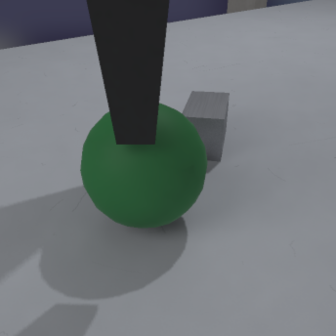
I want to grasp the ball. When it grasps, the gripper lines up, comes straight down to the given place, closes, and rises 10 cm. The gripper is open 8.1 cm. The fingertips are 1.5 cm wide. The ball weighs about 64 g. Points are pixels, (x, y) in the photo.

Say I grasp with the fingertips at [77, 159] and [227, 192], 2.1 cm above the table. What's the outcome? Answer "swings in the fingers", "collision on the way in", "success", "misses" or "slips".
success
